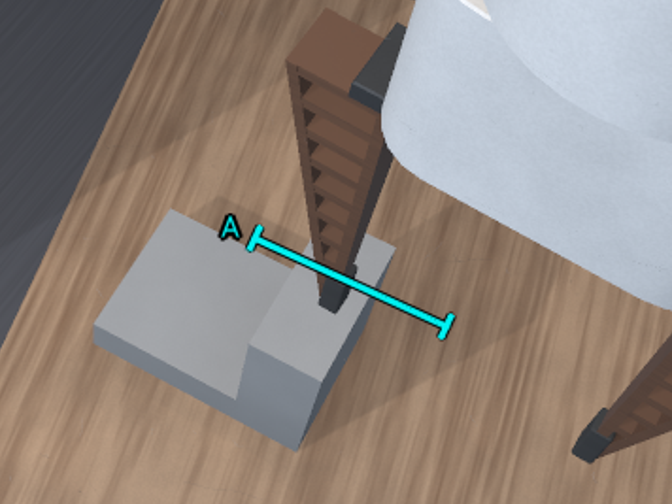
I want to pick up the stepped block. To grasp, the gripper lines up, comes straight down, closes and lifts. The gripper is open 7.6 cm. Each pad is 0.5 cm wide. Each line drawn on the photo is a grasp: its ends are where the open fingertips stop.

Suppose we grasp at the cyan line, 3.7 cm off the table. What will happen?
It's held firmly, and lifts cleanly.
